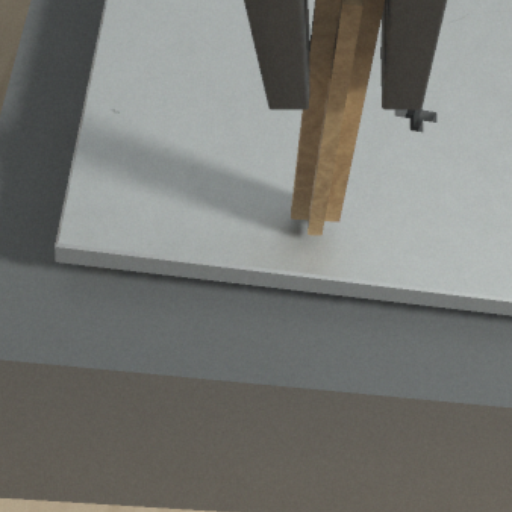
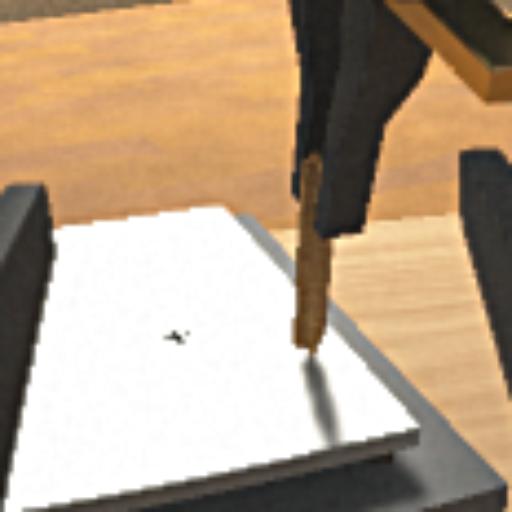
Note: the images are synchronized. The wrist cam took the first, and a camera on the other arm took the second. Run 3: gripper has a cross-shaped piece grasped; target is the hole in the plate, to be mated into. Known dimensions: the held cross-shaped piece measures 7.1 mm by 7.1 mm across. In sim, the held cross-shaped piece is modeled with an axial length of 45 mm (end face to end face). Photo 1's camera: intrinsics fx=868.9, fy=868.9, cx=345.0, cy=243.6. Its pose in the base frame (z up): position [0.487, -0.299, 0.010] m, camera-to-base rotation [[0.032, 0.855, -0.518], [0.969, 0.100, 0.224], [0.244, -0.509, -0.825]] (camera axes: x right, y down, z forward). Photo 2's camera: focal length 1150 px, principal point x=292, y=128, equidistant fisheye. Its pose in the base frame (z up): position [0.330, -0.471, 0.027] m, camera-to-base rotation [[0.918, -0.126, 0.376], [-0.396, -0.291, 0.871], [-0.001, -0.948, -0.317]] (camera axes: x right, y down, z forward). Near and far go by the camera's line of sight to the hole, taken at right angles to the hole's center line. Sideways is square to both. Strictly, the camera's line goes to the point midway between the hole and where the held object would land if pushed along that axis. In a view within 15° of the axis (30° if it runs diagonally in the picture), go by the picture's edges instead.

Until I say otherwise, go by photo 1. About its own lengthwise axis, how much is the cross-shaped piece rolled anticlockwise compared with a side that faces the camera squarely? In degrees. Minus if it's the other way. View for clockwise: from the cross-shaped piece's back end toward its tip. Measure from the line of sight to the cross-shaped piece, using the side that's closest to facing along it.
7

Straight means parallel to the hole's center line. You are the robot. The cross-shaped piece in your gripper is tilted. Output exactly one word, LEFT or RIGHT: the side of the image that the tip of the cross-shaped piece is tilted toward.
RIGHT

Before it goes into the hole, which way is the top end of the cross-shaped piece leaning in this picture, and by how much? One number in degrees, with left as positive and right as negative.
7°

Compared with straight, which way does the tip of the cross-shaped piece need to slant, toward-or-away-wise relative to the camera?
Toward the camera

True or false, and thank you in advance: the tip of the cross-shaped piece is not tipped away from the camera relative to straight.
False

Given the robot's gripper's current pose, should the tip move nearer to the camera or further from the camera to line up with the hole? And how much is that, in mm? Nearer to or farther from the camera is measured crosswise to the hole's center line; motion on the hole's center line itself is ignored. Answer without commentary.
28.5 mm further

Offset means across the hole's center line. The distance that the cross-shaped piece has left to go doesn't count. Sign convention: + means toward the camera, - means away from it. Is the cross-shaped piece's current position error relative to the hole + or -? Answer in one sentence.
The error is +.

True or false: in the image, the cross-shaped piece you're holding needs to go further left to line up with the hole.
False

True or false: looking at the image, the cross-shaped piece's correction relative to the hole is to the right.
True
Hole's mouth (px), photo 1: x=415, y=114
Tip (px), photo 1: x=315, y=216
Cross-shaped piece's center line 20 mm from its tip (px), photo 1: x=328, y=129
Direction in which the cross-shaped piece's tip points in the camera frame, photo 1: [-0.12, 0.52, 0.85]
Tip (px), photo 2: x=307, y=345
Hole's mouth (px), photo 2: x=176, y=336
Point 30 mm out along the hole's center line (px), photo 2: x=171, y=210
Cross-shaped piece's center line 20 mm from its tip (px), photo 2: x=313, y=266
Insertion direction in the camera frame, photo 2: [0.00, 0.95, 0.32]
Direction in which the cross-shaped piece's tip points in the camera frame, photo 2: [-0.05, 0.90, 0.43]
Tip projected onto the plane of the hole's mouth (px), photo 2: x=307, y=352
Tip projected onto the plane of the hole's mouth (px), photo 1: x=312, y=222
